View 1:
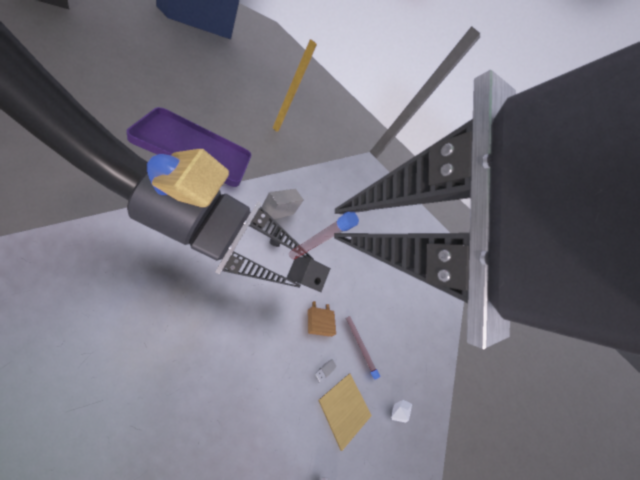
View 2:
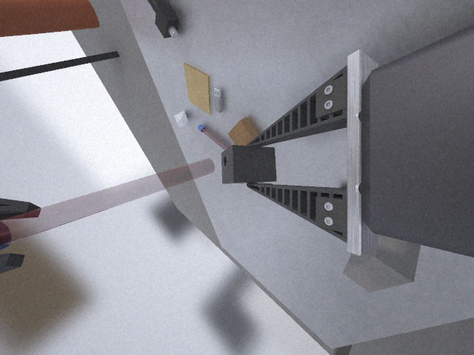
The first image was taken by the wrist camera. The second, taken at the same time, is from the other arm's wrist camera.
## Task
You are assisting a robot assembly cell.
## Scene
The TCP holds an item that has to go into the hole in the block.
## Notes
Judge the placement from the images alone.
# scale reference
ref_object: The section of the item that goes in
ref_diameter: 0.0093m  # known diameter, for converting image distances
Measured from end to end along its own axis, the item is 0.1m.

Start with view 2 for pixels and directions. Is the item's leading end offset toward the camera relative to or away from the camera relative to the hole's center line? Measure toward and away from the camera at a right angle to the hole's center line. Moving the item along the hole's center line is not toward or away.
toward
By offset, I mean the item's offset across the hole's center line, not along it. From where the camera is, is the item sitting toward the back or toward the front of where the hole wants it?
front
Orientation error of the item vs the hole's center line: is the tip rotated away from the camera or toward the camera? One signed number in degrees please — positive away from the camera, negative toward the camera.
+10
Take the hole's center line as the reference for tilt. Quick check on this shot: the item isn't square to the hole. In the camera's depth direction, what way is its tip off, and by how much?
Away from the camera, 10°
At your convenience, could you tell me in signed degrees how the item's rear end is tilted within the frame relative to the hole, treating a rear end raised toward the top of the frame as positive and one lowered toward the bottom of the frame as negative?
-17°
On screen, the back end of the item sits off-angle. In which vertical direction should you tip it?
Up
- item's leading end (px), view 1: (292, 255)
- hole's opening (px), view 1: (318, 281)
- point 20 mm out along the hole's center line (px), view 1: (326, 284)
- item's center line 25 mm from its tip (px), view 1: (303, 248)
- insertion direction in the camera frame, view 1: [-0.50, -0.01, 0.86]
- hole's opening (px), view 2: (224, 161)
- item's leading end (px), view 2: (211, 165)
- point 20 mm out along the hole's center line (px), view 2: (205, 161)
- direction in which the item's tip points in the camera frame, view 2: [0.83, -0.32, 0.46]
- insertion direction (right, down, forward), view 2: [0.93, -0.01, 0.36]
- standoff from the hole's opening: 28.8 mm
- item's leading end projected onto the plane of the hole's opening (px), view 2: (252, 165)
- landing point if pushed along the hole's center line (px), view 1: (282, 253)
